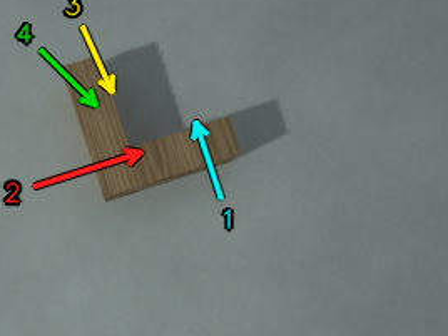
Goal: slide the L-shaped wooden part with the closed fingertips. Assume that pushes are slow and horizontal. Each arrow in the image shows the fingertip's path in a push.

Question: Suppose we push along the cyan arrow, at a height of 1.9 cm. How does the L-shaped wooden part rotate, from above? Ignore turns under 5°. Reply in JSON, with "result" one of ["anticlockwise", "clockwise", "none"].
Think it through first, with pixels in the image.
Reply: The push goes from (221, 197) to (196, 122).
In the image, it goes mostly up.
The center of mass is at (136, 141).
The push's line passes right of the center of mass.
Pushing up, right of the center of mass, turns it counterclockwise.
Answer: {"result": "anticlockwise"}
